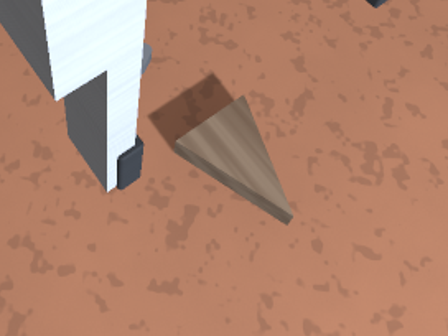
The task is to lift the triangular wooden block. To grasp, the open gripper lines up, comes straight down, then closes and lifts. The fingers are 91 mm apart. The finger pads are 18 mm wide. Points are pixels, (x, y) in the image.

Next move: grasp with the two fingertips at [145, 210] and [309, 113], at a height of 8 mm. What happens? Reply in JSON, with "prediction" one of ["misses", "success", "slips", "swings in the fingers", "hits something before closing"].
{"prediction": "success"}
